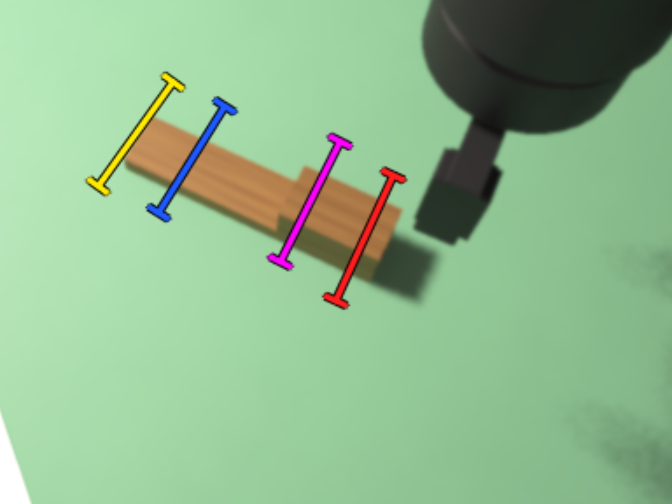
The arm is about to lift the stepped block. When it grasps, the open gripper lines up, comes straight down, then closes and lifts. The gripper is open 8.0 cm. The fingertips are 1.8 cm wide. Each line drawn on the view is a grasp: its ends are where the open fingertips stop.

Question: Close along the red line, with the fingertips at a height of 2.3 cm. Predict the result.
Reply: It's held firmly, and lifts cleanly.
